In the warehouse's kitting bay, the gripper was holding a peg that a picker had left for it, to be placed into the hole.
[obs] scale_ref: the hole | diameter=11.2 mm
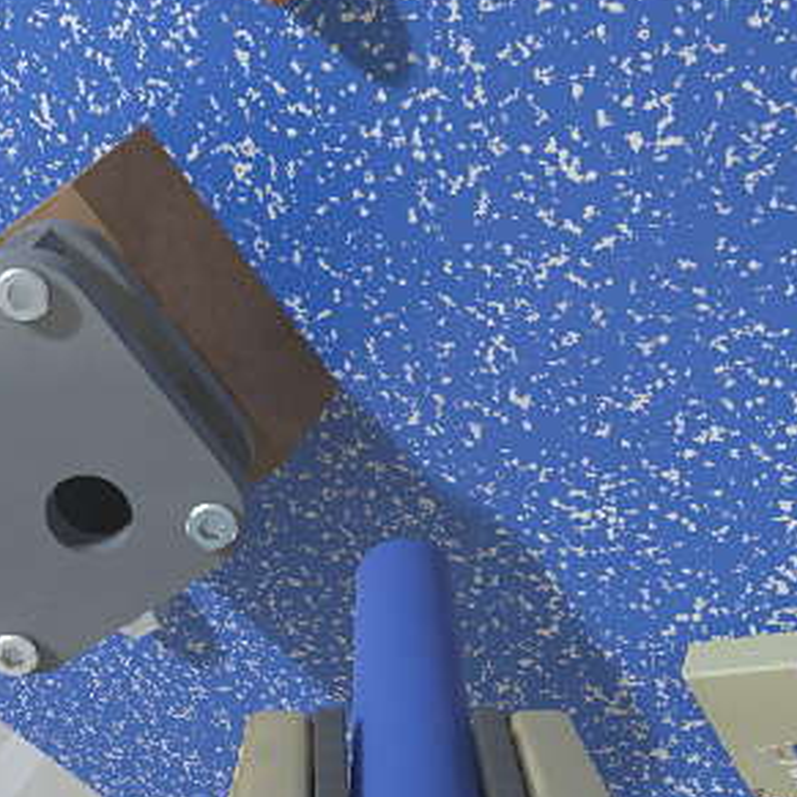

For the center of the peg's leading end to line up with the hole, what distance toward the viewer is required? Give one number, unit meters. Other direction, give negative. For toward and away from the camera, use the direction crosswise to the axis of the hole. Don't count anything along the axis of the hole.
-0.016
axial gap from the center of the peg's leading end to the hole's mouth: 0.034 m
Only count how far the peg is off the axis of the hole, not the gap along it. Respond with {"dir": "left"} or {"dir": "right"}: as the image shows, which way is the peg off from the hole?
{"dir": "right"}
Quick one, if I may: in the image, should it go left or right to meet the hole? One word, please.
left
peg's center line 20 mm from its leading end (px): (410, 703)
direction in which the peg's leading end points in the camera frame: [0.06, -0.42, 0.90]
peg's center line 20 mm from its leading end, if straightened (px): (419, 700)
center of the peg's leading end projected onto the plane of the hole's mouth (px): (387, 447)
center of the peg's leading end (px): (404, 580)
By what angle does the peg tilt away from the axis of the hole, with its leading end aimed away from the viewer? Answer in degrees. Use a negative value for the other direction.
-1.3
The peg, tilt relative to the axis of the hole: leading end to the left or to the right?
right
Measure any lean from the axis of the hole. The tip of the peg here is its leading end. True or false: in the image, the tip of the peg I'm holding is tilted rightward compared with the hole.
True
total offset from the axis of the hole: 0.039 m
